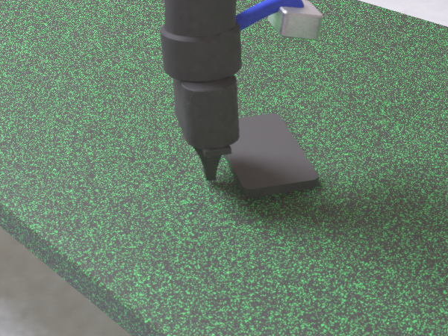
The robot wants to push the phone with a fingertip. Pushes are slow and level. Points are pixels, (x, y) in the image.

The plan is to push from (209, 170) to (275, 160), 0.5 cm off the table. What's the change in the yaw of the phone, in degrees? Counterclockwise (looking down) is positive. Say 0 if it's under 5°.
26
